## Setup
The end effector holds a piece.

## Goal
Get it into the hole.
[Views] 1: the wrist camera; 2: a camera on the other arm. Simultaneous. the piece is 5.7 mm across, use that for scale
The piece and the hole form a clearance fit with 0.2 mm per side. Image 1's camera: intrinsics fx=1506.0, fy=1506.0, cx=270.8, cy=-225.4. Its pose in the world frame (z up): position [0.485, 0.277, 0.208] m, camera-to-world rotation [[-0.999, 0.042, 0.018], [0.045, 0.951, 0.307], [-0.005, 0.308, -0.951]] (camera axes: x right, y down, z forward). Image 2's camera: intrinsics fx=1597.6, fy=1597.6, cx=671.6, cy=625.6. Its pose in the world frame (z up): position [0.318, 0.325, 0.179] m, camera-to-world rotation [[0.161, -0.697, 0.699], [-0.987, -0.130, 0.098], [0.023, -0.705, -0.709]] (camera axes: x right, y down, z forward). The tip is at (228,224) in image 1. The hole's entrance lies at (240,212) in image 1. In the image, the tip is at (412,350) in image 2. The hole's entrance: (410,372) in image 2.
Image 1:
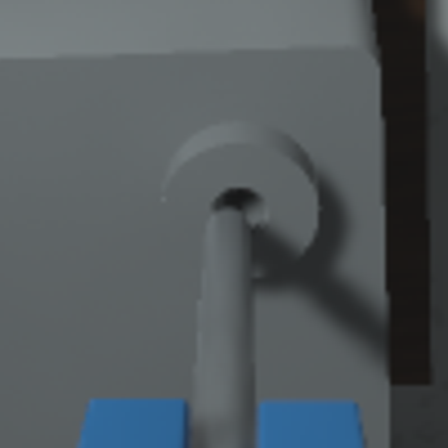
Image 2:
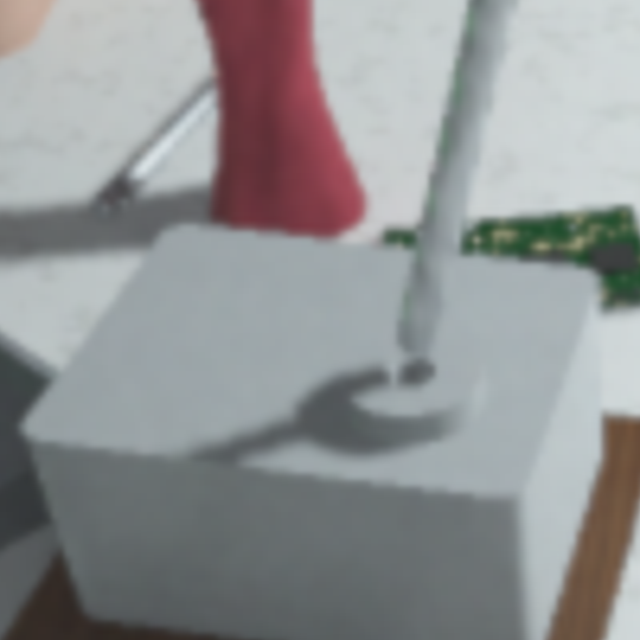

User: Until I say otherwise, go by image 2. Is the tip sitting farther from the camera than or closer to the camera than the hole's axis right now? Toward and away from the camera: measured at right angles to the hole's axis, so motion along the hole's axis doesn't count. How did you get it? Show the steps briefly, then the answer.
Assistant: Image 2: tip at (412,350), hole at (410,372)
Image 1: tip at (228,224), hole at (240,212)
Let g be the gap along the axis, d the offset away from image 2's camera, and s the offset to the right in image 2
s ≈ 0.6 mm
In image 2 it looks 3.0 mm out along the axis: 0.81 g + 0.59 d = 3.0
In image 1 it looks -1.4 mm across the axis (right is positive): -0.91 d - 0.42 s = -1.4
Solving: g = 2.8 mm, d = 1.3 mm
So: farther

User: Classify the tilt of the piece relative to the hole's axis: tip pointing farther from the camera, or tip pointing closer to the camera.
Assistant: farther

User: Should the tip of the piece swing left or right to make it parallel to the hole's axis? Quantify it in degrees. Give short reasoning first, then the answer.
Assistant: Tip at (412,350)
50 mm back along its center line: (485,37)
If it were straight, that would be at (373,3)
The difference has a component of 106.3 px right
At about 8.49 px/mm, that's 106.3 / 8.49 = 12.5 mm
Its rear end leans asin(12.5 / 50) = 14° that way, so its tip points left
So: 14 degrees right
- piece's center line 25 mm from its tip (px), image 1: (226,300)
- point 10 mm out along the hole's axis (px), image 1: (238,260)
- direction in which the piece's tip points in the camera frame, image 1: [-0.02, -0.03, 1.00]
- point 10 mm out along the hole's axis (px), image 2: (404,313)
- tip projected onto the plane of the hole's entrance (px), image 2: (414,366)
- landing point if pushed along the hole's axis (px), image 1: (229,212)

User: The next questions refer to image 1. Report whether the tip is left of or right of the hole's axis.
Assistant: left

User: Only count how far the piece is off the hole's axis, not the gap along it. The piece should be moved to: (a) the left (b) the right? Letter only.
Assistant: b
